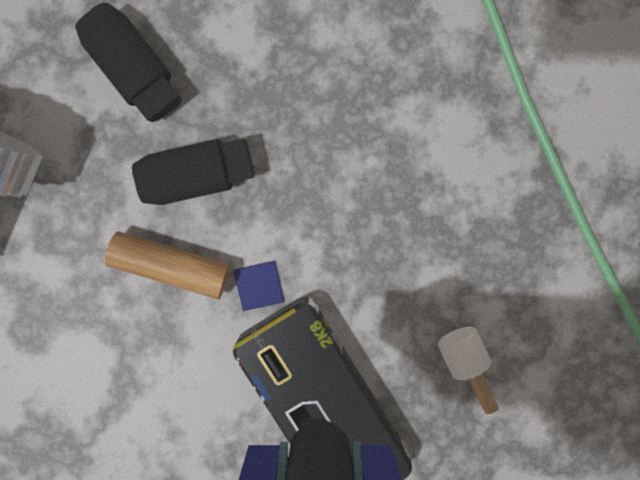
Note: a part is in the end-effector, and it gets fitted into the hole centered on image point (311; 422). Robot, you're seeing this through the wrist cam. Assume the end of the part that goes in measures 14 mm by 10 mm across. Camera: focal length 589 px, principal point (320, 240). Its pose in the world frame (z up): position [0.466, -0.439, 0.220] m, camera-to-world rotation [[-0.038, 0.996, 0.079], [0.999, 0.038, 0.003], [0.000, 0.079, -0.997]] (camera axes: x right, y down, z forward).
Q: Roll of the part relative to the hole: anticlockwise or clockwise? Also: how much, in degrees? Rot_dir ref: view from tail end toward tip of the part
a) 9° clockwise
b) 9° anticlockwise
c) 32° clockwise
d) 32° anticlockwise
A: c
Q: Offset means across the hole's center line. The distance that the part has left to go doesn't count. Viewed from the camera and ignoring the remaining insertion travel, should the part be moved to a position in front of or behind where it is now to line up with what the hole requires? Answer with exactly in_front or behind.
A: behind
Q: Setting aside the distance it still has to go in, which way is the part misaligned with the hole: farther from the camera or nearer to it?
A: Nearer
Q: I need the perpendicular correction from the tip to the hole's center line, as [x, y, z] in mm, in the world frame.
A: [17.5, -2.5, 0.0]
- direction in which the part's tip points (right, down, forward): [0.00, -0.08, 1.00]
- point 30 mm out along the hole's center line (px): (309, 460)
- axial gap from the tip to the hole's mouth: 58.2 mm
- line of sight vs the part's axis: 24°
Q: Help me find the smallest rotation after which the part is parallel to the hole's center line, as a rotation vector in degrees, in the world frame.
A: [0, 0, 0]
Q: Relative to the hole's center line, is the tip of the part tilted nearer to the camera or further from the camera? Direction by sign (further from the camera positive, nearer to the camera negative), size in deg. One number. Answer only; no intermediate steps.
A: 0
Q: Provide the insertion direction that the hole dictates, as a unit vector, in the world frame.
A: [0.00, 0.00, -1.00]
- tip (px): (320, 444)
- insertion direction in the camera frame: [0.00, -0.08, 1.00]
